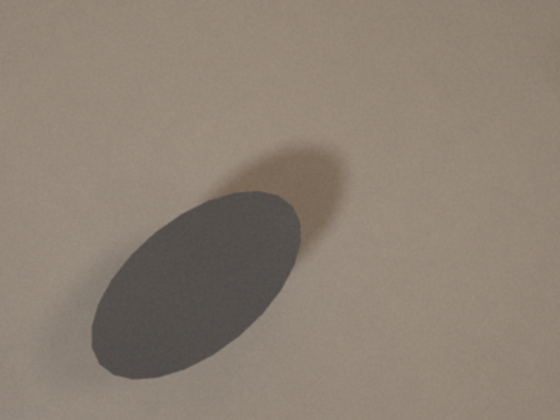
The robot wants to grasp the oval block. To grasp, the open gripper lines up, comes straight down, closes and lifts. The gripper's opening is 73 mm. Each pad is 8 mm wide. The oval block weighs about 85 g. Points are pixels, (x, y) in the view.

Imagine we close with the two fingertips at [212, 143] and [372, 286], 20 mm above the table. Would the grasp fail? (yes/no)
yes
